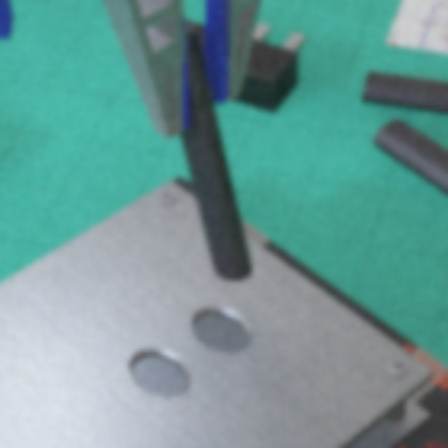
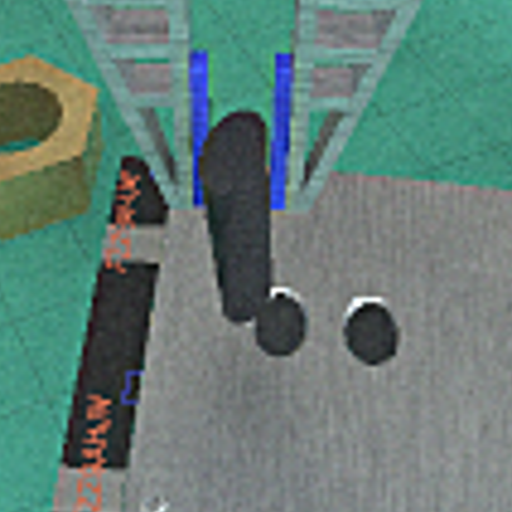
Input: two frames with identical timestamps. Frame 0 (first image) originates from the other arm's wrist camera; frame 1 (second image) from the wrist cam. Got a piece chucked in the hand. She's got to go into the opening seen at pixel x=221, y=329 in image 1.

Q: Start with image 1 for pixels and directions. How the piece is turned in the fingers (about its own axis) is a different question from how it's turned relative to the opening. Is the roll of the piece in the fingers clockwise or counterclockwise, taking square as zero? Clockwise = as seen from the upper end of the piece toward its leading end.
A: Clockwise

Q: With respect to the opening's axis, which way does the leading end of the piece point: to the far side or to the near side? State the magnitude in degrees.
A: Near side, 15.7°

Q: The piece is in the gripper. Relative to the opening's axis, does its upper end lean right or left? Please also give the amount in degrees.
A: Left, 9.9°

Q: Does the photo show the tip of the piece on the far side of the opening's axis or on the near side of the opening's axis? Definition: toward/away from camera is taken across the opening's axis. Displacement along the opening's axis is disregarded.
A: Far side

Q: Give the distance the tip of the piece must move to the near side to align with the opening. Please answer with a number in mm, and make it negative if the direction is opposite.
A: 6.5

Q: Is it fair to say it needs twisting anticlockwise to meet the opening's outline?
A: Yes

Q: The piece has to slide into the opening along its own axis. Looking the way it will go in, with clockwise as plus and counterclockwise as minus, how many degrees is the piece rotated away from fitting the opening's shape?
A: +19.1°
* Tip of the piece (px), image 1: (233, 268)
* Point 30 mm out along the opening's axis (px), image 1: (216, 231)
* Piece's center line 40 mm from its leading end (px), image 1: (192, 103)
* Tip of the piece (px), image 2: (246, 291)
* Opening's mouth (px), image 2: (280, 321)
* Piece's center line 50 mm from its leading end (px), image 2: (235, 172)
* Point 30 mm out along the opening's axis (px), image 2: (291, 218)
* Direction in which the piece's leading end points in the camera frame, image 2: [0.02, 0.27, 0.96]
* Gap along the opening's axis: 12.5 mm
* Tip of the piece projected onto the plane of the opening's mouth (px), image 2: (244, 330)
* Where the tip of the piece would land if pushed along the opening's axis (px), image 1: (234, 307)
